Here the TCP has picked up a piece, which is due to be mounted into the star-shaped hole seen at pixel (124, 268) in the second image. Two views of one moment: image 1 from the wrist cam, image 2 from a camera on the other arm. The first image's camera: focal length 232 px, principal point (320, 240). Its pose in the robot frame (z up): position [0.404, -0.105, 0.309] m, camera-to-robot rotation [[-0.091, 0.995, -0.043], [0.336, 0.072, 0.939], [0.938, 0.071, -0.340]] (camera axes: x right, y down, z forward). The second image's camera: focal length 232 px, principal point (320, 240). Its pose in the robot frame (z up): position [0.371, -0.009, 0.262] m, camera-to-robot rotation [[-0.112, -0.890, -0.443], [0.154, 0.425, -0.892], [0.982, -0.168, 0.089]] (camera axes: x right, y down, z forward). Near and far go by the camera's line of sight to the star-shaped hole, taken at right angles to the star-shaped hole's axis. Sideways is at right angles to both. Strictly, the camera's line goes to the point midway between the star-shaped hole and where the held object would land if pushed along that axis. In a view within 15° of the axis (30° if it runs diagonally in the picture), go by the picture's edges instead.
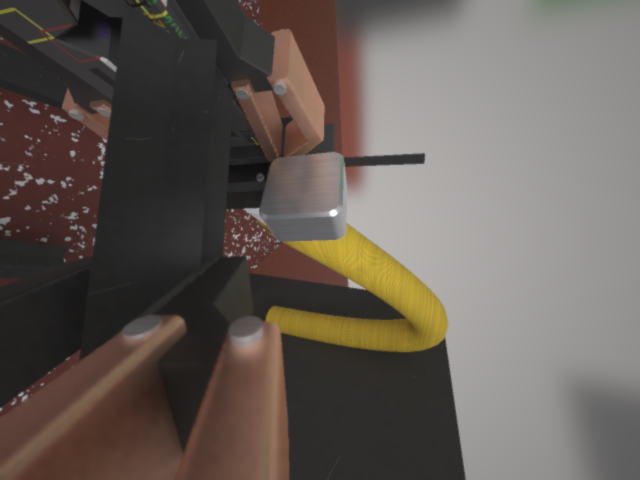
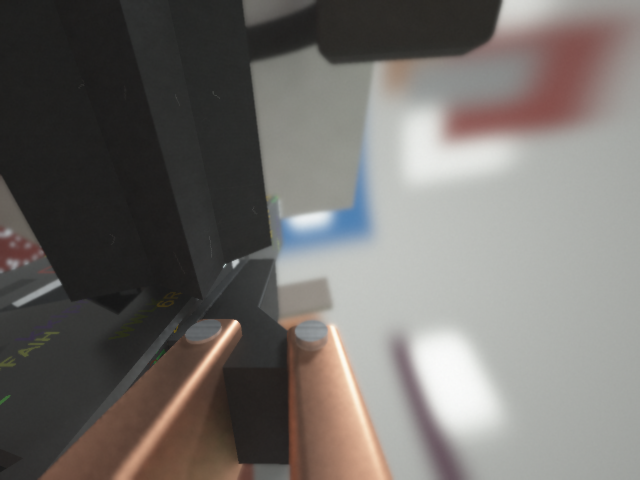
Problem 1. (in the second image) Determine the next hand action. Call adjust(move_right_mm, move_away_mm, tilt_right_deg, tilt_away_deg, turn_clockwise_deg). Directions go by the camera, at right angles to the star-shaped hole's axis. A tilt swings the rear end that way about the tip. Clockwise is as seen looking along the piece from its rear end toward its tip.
adjust(-11.1, 14.3, 1, -1, 0)
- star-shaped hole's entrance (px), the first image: (121, 48)
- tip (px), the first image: (179, 64)
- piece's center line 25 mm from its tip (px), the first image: (172, 139)
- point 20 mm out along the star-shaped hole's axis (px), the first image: (115, 108)
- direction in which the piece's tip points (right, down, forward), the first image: [0.02, -0.99, 0.11]
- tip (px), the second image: (187, 257)
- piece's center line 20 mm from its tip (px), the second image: (157, 155)
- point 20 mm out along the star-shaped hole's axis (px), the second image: (89, 180)
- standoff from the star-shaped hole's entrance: 4.6 mm
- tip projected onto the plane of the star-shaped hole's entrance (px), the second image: (192, 276)
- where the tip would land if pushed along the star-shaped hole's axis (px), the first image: (180, 50)

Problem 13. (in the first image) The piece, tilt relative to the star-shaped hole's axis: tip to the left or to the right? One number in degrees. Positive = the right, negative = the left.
0.6
